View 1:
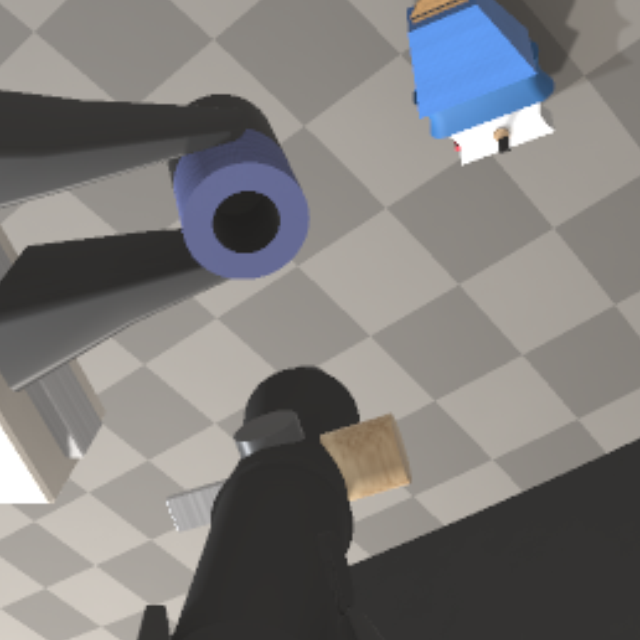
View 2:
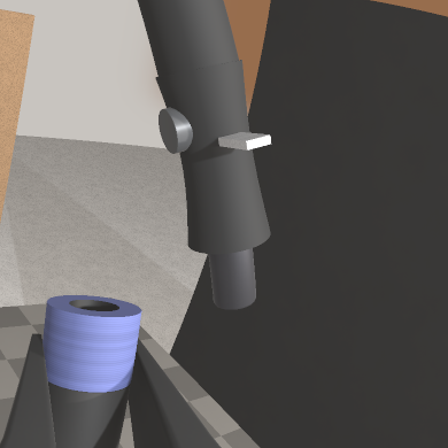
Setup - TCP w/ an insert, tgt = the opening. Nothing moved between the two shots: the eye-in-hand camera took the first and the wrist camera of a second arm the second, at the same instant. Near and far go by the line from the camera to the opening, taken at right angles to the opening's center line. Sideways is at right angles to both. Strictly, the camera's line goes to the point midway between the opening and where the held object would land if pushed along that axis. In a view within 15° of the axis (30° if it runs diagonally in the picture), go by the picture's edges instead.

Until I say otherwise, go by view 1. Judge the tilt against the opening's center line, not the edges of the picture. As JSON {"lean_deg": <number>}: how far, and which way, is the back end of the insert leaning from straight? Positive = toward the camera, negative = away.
{"lean_deg": 18}
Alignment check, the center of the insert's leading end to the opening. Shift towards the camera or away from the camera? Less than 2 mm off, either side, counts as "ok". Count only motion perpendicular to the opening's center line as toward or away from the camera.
Towards
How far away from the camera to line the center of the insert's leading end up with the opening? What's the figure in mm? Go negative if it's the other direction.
-34.2
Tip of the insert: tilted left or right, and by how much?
Right by 9°
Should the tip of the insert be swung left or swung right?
It should be swung left.
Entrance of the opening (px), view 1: (246,222)
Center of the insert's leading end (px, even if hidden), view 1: (307,392)
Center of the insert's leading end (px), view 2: (234,299)
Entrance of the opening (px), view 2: (94,305)
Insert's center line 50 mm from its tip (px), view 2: (201,80)
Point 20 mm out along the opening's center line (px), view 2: (103,214)
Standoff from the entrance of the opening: 2.7 mm
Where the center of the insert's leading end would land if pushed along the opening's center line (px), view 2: (233,311)
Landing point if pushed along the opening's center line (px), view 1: (304,383)
